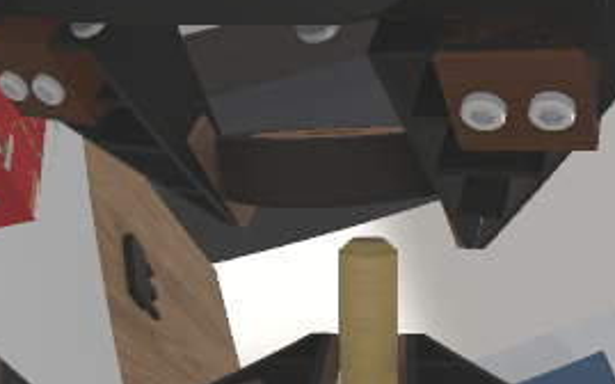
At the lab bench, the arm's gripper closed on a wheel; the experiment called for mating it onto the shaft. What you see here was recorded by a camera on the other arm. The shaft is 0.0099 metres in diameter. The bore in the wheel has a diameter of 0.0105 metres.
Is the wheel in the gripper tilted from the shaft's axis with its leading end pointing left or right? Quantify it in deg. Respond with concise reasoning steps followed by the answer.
Leading end at (337,191)
10 mm back along its center line: (334,132)
If it were straight, that would be at (337,132)
The difference has a component of 3.5 px left
At about 6.02 px/mm, that's 3.5 / 6.02 = 0.6 mm
Its back end leans asin(0.6 / 10) = 3° that way, so its leading end points right
Answer: Right, 3 deg
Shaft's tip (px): (368,239)
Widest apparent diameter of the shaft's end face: 35 px
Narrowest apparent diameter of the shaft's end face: 7 px
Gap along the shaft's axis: 7.8 mm
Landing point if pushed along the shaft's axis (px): (337,237)
